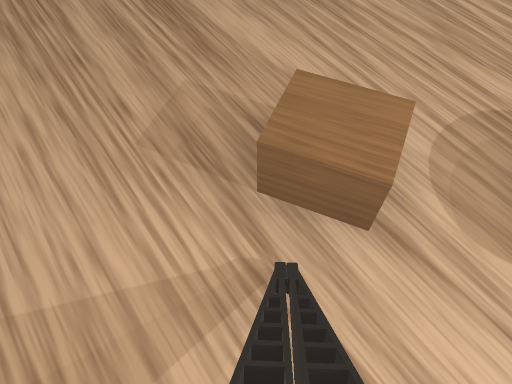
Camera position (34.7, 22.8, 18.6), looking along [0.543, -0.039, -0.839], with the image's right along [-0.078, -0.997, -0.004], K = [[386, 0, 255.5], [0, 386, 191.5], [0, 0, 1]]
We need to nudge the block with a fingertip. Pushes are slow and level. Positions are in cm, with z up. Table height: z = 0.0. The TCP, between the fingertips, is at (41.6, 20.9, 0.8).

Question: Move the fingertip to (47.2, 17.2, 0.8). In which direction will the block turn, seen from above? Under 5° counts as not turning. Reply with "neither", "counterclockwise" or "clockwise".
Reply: counterclockwise
